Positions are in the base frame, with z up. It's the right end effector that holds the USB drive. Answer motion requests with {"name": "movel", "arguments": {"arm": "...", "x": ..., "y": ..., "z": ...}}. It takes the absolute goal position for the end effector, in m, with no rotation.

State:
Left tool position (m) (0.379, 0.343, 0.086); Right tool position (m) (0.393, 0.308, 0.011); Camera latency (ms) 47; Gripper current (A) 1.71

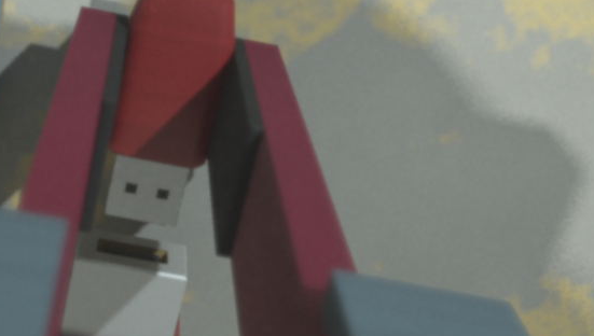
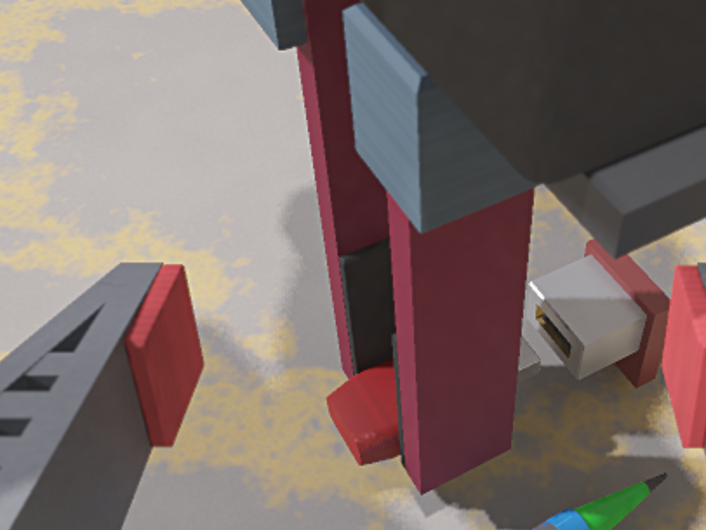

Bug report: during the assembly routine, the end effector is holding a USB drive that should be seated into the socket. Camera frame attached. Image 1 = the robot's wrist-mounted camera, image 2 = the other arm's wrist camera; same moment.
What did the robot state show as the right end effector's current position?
(0.393, 0.308, 0.011)
